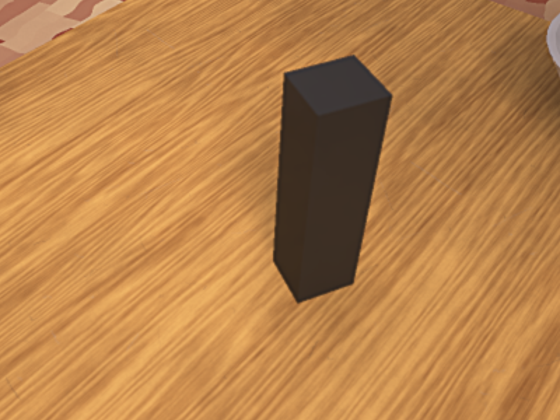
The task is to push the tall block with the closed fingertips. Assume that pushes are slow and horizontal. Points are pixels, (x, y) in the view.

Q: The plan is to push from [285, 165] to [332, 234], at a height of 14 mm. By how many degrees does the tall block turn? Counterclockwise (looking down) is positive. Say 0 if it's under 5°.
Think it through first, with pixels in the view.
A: In the view, it goes mostly down.
The center of mass is at [323, 191]. Projected to the push's height, it's at [315, 247].
The push's line passes right of the center of mass.
Pushing down, right of the center of mass, turns it clockwise.
Answer: -39
